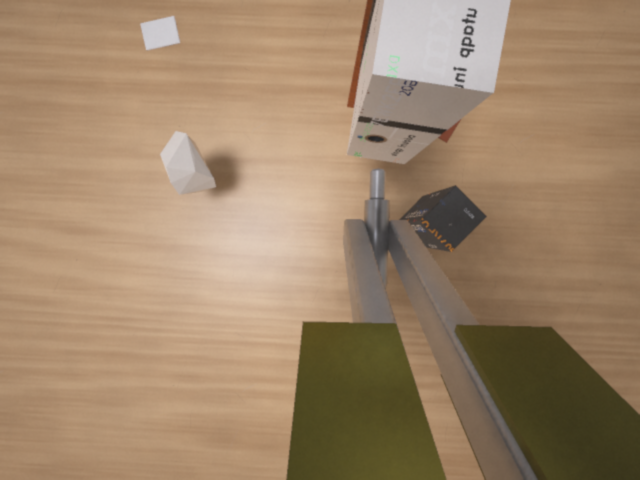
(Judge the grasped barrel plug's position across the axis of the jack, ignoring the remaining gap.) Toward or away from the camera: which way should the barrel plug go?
Away from the camera
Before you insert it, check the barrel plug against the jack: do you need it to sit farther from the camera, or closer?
Farther
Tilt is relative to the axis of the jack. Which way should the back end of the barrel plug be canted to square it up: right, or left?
It should be canted left.
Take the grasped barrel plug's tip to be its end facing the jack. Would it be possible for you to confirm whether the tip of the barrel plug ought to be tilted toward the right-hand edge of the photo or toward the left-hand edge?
It ought to be tilted toward the right-hand edge.
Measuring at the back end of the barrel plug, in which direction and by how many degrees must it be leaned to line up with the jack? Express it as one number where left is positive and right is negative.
+8°
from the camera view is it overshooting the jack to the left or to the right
to the right
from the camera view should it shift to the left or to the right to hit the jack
to the left
